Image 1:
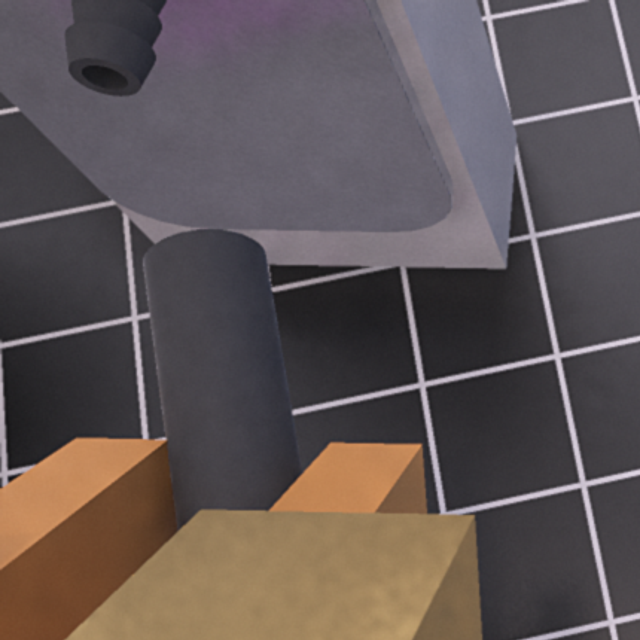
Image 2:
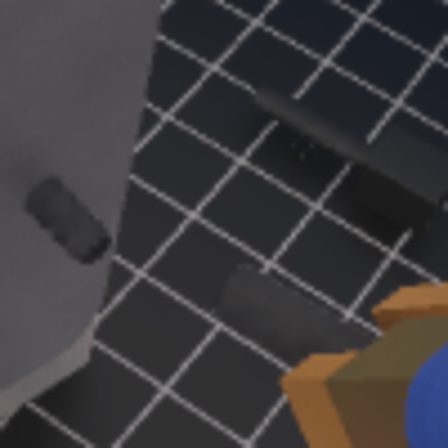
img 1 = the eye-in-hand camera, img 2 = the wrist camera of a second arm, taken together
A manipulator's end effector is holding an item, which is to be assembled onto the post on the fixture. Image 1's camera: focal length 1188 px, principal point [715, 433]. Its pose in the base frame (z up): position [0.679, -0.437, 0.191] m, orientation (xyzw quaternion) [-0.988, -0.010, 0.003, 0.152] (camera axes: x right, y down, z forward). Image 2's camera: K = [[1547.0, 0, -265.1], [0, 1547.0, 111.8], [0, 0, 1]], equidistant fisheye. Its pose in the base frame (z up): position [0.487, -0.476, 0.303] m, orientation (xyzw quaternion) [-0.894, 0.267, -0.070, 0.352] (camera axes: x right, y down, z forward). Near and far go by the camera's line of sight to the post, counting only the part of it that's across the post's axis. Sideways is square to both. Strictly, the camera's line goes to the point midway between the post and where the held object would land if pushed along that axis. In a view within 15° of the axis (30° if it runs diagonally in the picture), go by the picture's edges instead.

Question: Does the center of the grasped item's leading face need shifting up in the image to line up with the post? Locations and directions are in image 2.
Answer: No
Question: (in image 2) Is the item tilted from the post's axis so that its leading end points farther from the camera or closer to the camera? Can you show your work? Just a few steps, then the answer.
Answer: If it were straight, the item would be seen about 71° from end-on
It's seen about 79° from end-on
Its tail end leans 79 - 71 = 8° farther from the camera, so its leading end points closer to the camera
Answer: Closer
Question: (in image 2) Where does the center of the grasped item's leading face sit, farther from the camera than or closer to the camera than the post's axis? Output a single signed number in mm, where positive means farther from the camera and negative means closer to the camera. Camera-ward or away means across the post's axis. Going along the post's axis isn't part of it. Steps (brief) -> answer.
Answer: Image 2: leading end at [228, 290], post at [97, 250]
Image 1: leading end at [205, 257], post at [104, 77]
Let g be the gap along the axis, d the offset away from image 2's camera, and s the offset downward in image 2
s ≈ -11.6 mm
In image 2 it looks 21.4 mm out along the axis: 0.92 g + 0.4 d + 0.01 s = 21.4
In image 1 it looks 11.6 mm across the axis (right is positive): 0.89 d - 0.46 s = 11.6
Solving: g = 20.3 mm, d = 7.0 mm
Answer: 7.0
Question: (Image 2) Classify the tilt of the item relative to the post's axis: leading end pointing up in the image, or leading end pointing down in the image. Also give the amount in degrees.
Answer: Down, 14 degrees
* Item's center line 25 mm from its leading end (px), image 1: [240, 492]
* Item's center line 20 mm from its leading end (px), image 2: [325, 346]
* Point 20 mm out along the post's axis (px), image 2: [170, 326]
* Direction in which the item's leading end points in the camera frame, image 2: [-0.74, -0.45, 0.49]
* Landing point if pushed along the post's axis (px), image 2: [153, 215]
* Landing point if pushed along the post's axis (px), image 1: [234, 79]
